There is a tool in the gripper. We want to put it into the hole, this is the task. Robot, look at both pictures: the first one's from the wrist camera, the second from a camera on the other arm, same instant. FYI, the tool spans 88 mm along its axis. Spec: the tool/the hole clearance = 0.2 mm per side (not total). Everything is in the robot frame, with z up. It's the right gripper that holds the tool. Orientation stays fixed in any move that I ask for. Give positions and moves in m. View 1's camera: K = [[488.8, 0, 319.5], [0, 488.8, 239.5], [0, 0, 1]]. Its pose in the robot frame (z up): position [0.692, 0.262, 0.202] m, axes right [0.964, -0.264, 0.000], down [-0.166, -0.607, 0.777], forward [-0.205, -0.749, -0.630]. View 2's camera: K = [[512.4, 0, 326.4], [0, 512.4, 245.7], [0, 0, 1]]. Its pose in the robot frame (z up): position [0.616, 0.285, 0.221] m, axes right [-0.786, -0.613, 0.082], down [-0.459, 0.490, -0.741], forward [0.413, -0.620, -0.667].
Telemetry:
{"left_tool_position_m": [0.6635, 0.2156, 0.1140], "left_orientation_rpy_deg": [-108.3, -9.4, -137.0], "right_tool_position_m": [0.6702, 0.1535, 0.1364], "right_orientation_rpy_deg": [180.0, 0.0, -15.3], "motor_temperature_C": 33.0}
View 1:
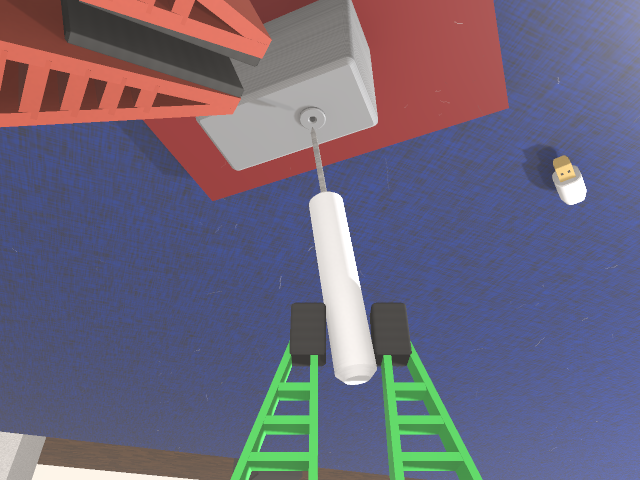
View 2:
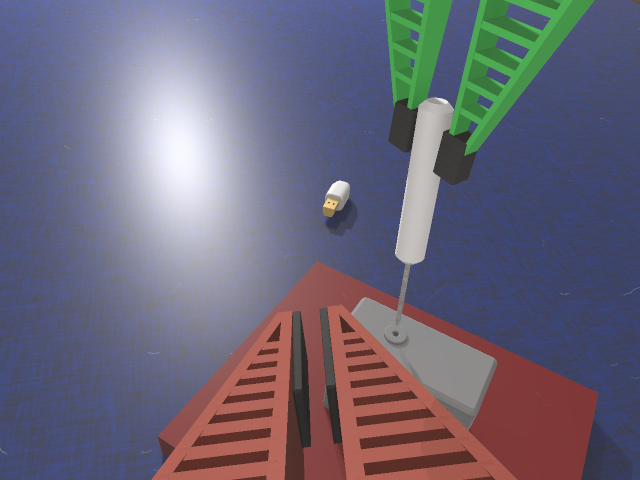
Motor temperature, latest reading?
33.0 C
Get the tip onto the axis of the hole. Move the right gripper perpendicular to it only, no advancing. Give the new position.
[0.6700, 0.1528, 0.1364]
